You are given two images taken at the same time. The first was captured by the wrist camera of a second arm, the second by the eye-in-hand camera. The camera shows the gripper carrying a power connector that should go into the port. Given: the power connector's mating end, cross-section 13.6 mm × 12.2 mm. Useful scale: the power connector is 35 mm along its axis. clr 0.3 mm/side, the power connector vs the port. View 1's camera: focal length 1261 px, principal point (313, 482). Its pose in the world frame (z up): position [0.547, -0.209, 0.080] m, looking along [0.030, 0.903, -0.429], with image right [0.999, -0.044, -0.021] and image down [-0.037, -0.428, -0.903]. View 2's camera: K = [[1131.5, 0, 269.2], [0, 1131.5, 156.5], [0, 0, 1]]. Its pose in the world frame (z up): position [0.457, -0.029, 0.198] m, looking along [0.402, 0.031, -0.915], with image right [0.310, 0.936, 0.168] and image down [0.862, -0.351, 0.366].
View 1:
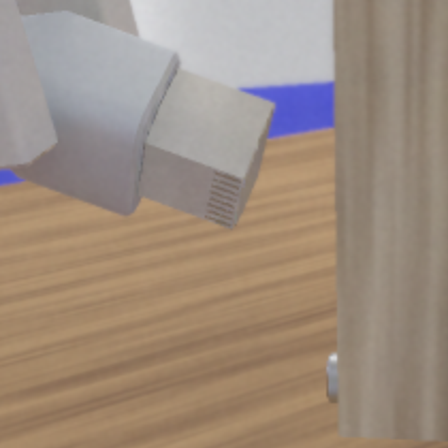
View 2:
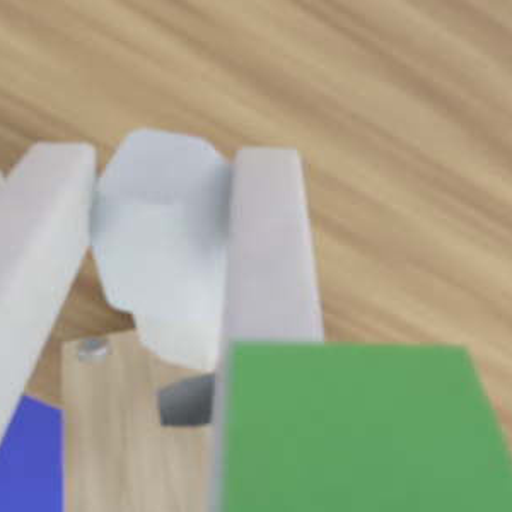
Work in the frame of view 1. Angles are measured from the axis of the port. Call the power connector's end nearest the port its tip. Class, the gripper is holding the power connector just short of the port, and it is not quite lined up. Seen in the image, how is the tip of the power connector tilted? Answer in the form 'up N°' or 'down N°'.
down 18.8°
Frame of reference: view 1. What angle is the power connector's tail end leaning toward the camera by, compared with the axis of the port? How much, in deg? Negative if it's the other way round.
6.7
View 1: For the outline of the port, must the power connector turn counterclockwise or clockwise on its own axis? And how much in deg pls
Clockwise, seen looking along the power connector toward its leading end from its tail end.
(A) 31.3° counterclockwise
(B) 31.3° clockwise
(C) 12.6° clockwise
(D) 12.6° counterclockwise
A
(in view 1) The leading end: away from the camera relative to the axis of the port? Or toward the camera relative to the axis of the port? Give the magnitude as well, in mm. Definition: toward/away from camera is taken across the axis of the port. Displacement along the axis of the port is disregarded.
away, 0.4 mm
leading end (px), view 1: (253, 173)
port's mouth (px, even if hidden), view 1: (359, 187)
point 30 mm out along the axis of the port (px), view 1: (133, 184)
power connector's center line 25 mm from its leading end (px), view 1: (70, 106)
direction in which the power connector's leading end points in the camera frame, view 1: [0.94, 0.34, 0.04]
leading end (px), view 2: (190, 329)
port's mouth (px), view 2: (197, 400)
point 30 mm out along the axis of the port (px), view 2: (169, 233)
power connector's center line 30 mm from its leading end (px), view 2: (159, 191)
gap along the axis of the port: 14.0 mm
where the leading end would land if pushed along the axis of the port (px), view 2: (202, 404)
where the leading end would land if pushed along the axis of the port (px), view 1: (360, 174)
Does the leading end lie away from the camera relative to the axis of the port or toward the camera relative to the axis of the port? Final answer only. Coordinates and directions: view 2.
toward
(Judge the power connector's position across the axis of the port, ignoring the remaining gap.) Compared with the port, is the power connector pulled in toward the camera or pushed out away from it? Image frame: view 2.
Pulled in
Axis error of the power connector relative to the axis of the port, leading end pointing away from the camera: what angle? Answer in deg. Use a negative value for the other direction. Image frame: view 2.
19.9
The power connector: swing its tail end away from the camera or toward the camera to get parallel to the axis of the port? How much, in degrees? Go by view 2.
away, 19.9°
